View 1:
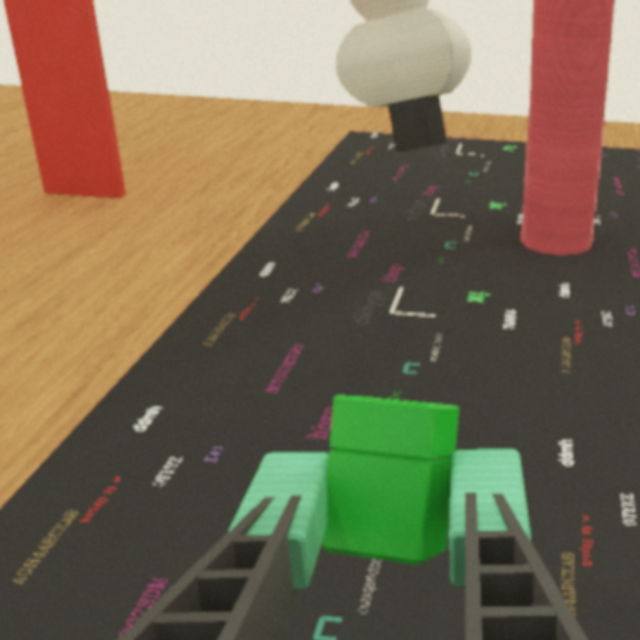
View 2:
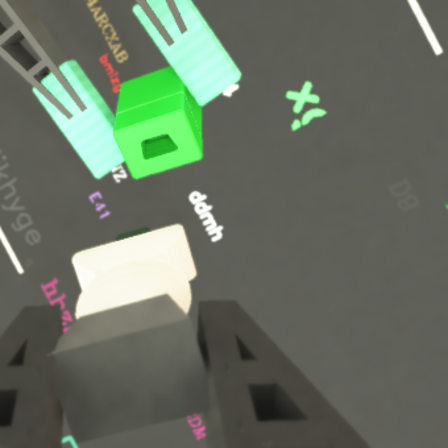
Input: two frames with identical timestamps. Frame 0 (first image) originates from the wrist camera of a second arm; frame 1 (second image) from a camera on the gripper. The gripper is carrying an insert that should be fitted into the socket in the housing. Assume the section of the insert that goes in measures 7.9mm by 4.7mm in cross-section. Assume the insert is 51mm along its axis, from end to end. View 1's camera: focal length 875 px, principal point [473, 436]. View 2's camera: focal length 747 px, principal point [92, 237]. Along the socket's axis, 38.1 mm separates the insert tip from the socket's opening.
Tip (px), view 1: [419, 147]
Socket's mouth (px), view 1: [398, 401]
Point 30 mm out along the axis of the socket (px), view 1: [415, 208]
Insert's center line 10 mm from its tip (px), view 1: [406, 76]
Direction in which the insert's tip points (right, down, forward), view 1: [0.16, 0.94, 0.30]
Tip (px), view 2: [134, 242]
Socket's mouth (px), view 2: [157, 146]
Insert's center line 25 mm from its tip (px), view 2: [133, 294]
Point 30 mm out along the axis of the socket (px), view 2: [151, 229]
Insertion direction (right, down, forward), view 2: [0.11, -0.62, 0.78]
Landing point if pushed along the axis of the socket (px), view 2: [145, 132]
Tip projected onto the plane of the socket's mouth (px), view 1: [396, 401]

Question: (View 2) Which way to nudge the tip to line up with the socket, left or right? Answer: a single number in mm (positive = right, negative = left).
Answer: +2.8

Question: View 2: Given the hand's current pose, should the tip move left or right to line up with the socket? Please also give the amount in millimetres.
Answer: 2.8 mm right

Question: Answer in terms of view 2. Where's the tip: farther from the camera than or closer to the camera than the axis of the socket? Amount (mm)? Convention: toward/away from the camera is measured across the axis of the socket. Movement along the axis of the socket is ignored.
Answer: 3.1 mm closer

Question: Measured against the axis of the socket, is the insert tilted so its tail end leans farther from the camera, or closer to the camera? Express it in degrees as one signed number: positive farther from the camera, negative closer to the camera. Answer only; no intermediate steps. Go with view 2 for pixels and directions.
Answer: -20.8

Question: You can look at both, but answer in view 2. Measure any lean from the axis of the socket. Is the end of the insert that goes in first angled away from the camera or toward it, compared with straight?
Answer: away

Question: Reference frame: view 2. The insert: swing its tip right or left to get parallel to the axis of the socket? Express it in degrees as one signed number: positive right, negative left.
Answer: +1.6

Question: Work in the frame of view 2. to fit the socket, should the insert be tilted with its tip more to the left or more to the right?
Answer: right

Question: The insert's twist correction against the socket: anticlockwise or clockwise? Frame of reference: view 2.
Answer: The twist correction is anticlockwise.
